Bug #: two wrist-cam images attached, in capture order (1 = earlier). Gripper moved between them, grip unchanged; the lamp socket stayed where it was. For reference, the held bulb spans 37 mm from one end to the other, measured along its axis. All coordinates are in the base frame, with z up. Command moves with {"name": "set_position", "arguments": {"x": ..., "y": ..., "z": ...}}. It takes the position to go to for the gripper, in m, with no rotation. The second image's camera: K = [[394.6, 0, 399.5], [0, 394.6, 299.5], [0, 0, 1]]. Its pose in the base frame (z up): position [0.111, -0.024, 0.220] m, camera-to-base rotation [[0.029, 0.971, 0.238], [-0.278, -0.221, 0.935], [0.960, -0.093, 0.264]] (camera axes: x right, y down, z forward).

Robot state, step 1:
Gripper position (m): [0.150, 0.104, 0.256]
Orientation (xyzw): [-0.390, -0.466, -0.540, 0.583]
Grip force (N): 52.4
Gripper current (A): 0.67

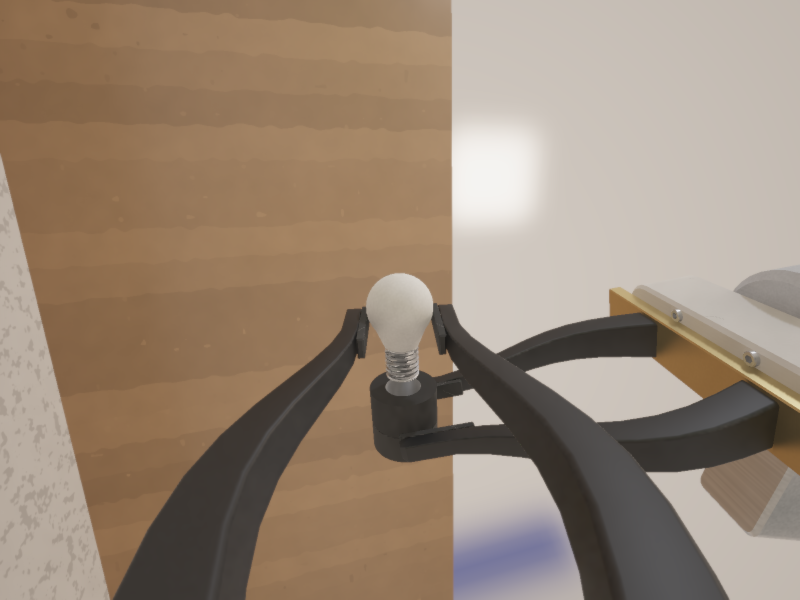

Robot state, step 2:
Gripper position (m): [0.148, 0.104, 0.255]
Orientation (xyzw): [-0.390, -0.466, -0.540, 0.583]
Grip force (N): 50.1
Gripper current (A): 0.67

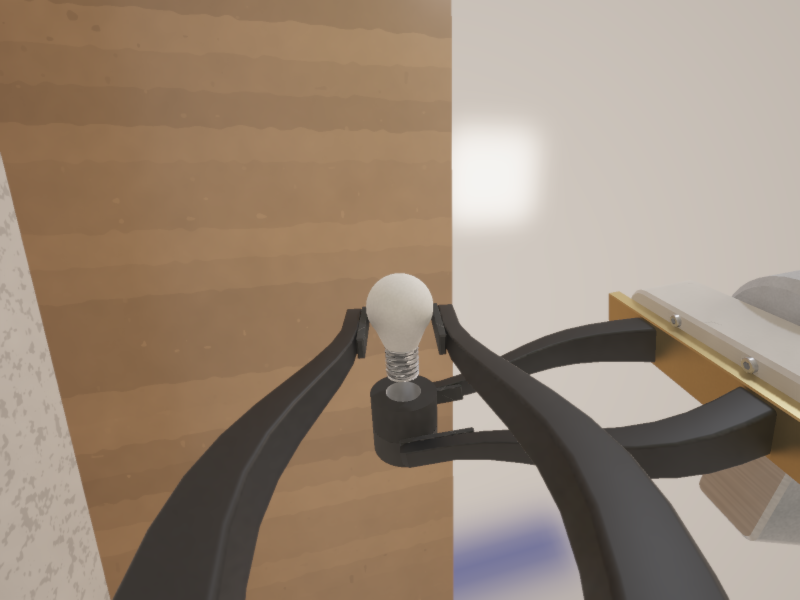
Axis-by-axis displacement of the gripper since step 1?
[-0.002, 0.000, -0.001]
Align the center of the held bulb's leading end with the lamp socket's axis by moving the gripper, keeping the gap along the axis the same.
{"name": "set_position", "arguments": {"x": 0.148, "y": 0.104, "z": 0.255}}
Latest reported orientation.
[-0.390, -0.466, -0.540, 0.583]
